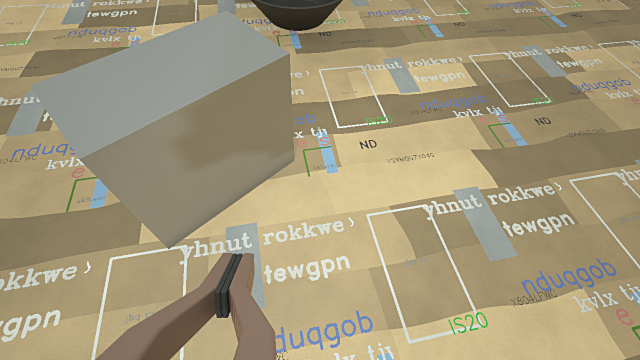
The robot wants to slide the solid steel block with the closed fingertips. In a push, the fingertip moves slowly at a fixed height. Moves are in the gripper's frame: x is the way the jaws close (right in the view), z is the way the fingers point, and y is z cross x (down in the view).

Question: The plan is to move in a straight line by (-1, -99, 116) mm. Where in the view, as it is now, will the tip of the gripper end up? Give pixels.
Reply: (267, 60)

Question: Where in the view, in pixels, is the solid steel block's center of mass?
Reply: (196, 132)

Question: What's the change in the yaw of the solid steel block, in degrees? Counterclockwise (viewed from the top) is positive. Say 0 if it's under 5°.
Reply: 30
